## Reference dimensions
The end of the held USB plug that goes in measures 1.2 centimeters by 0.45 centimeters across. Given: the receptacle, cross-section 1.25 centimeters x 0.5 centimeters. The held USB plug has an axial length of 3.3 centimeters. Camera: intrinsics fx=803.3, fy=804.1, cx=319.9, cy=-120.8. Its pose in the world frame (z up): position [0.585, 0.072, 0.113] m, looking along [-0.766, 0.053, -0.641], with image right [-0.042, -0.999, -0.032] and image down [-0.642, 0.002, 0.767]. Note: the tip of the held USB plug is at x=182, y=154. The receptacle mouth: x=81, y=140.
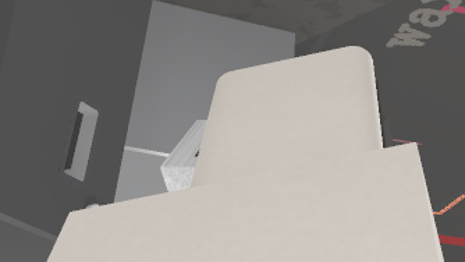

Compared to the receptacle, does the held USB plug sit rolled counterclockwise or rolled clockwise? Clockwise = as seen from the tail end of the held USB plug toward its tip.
clockwise

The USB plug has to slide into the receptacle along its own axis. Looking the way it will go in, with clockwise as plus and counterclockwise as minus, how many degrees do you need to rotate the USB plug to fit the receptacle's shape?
-34°

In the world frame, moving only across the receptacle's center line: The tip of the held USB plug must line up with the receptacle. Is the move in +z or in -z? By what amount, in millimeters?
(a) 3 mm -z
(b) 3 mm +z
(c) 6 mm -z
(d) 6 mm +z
c

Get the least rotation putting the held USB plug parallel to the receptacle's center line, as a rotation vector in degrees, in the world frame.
[6, 3, 5]

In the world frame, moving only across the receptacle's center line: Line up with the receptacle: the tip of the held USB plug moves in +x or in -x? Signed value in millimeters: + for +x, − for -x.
-2

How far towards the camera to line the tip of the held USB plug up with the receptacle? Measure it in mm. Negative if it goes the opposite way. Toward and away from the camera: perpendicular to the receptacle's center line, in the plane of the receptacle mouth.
-4

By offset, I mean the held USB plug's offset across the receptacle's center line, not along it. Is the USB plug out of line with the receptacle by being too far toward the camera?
Yes

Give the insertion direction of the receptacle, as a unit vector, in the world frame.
[-0.42, 0.91, 0.00]
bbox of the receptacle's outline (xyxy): [63, 100, 98, 182]
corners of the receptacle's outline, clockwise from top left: x=80, y=100, x=98, y=111, x=83, y=182, x=63, y=172
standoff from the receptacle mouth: 23 mm
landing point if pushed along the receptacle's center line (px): x=65, y=174
